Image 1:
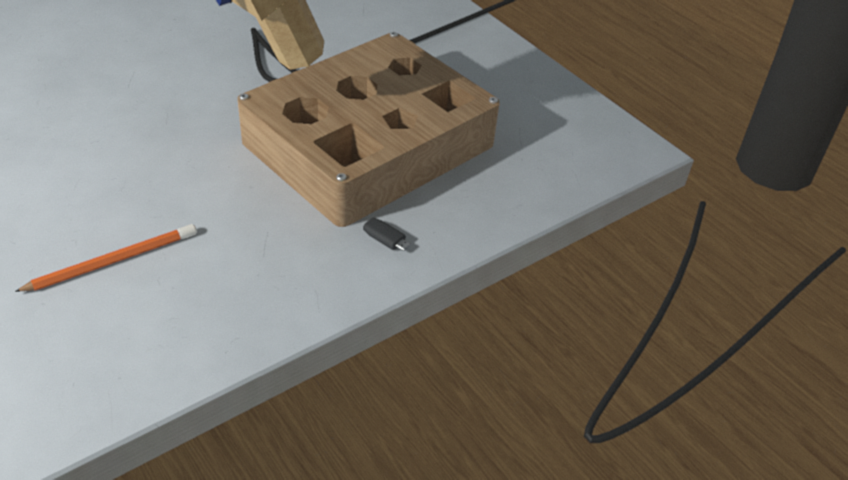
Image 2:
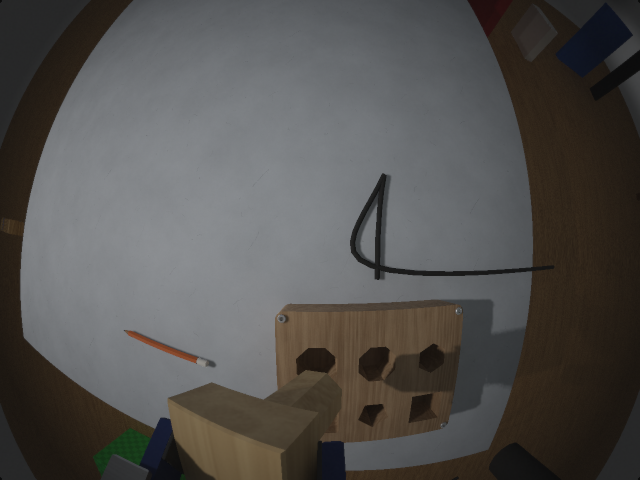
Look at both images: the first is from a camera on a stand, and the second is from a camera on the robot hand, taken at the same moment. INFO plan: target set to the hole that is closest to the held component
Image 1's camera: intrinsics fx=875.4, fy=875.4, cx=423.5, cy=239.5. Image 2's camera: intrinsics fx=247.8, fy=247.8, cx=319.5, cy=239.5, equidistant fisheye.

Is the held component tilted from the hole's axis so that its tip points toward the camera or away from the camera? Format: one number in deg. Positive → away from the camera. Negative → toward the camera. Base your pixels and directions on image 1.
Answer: 9
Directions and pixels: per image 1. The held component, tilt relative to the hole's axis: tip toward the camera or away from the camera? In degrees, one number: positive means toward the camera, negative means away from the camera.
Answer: -9
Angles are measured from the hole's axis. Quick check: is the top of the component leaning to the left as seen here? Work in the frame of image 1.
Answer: Yes.
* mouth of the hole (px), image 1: (305, 110)
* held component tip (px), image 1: (302, 51)
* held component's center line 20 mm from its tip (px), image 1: (291, 29)
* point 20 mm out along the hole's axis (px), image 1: (304, 87)
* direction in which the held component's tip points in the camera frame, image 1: [0.25, 0.55, 0.80]
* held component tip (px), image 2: (315, 395)
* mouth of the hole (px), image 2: (316, 366)
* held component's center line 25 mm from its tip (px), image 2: (297, 413)
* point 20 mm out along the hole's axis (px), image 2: (316, 377)
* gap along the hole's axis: 49 mm
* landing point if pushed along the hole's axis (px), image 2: (316, 365)
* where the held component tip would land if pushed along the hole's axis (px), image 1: (304, 109)
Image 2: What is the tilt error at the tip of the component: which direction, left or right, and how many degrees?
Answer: Right, 21°
